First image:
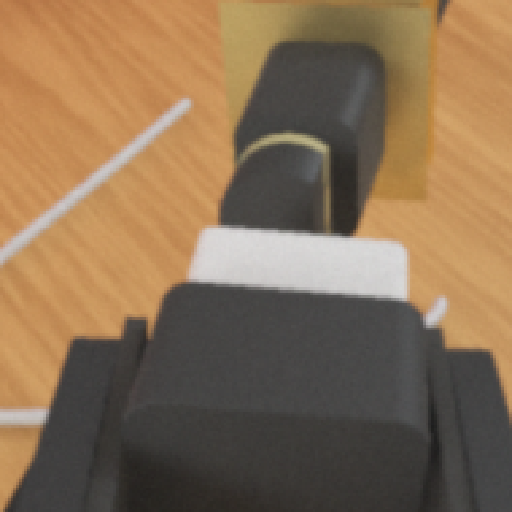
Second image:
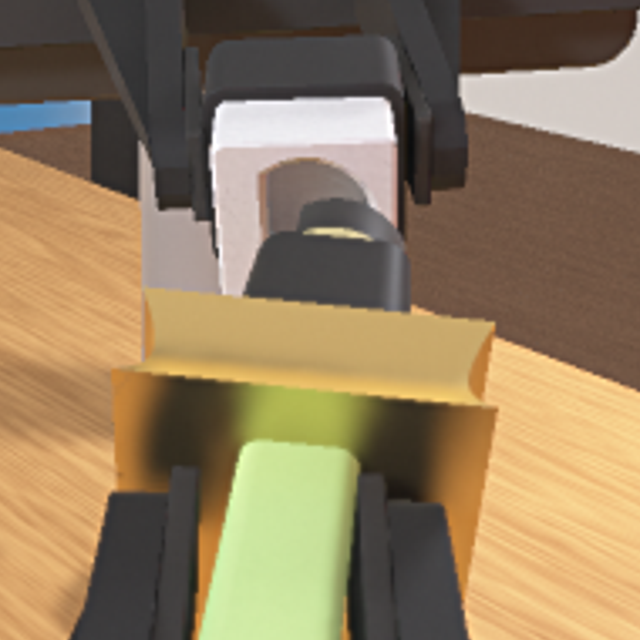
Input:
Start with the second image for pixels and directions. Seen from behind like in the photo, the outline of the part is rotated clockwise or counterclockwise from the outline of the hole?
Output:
clockwise

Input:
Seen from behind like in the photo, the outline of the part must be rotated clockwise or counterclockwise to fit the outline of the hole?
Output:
counterclockwise

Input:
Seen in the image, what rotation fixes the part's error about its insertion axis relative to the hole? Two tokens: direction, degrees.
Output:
anticlockwise 5.3

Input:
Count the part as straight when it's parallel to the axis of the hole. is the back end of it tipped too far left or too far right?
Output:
left

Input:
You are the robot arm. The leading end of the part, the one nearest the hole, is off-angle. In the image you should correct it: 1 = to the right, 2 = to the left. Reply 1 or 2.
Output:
2

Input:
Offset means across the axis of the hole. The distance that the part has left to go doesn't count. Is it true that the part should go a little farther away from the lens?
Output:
Yes

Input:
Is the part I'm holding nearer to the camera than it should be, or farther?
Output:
It's nearer than it should be.

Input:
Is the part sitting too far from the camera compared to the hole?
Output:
No

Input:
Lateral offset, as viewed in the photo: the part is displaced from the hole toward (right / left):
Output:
Right

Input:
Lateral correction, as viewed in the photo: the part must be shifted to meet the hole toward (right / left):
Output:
Left
